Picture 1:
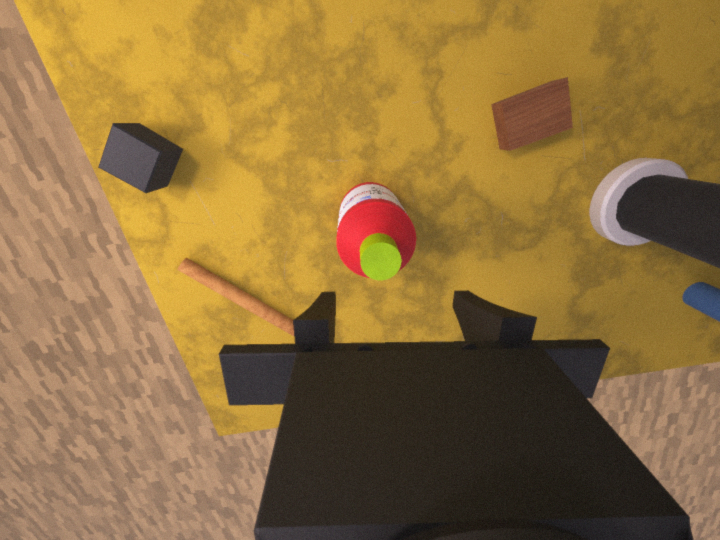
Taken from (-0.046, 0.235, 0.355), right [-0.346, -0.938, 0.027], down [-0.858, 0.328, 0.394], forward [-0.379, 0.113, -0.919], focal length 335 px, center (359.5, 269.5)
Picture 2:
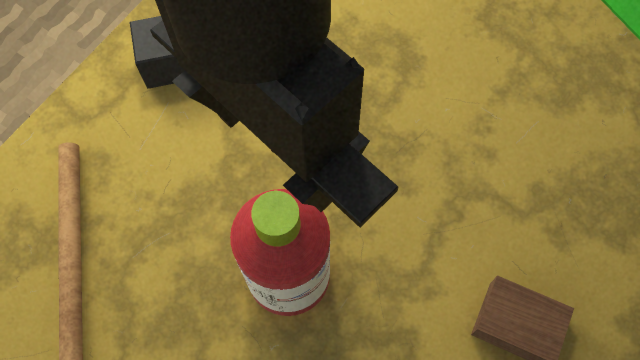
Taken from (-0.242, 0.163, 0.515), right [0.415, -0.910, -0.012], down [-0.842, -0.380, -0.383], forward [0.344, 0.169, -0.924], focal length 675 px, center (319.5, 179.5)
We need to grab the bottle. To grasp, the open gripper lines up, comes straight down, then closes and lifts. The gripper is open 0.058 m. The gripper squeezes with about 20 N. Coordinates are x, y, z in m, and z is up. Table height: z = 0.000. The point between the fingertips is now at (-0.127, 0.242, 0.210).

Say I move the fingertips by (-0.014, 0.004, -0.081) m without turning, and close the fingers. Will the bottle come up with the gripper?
Yes.

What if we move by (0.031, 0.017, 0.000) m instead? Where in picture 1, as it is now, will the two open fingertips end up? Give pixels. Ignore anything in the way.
(276, 255) and (401, 254)

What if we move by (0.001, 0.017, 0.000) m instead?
(303, 308) and (419, 306)

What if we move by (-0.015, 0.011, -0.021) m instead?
(330, 310) and (431, 309)

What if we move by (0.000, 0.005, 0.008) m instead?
(325, 310) and (447, 309)

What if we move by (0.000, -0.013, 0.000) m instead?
(360, 291) and (478, 289)

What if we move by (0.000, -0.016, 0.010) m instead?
(366, 298) and (491, 297)

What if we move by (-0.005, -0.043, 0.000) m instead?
(422, 279) and (541, 278)

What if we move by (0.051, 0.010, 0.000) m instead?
(270, 210) and (403, 210)
